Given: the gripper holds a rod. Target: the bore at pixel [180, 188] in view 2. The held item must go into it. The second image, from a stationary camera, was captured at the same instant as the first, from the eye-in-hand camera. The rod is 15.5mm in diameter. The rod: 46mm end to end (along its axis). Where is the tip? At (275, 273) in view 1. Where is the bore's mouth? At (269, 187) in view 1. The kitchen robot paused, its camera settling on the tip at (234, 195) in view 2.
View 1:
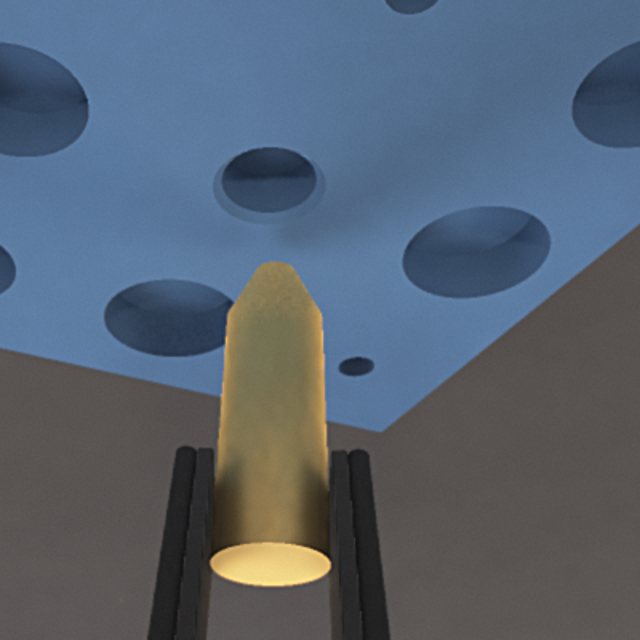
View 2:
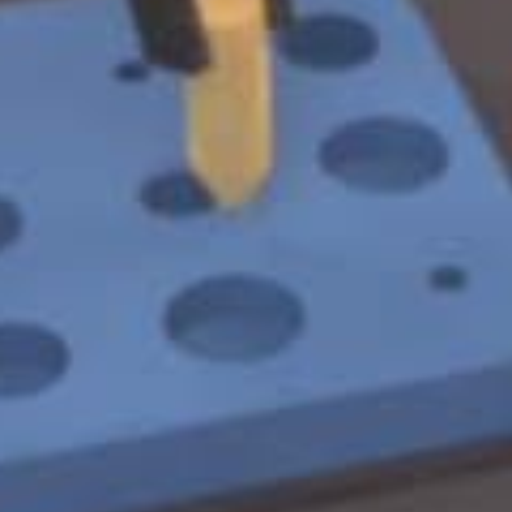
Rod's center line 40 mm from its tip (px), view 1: (271, 515)
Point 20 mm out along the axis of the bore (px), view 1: (272, 287)
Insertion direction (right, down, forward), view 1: [-0.03, -0.68, 0.73]
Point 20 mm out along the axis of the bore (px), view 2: (177, 106)
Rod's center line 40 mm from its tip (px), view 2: (222, 29)
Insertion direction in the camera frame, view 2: [-0.10, 0.81, 0.58]
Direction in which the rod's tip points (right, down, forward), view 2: [-0.07, 0.79, 0.61]
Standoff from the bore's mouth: 6.2 mm
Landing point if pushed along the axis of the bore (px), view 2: (234, 220)
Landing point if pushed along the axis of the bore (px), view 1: (274, 245)
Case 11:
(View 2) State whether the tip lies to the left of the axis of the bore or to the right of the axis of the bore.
Right
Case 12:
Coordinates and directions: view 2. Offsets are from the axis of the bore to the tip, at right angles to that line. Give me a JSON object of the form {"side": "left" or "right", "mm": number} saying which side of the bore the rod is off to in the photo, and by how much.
{"side": "right", "mm": 10.3}
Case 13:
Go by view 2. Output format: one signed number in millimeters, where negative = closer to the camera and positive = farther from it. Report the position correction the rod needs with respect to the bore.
11.0
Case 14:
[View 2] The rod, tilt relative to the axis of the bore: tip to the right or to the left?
Right
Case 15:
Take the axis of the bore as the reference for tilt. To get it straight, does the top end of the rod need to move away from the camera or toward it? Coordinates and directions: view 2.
Away
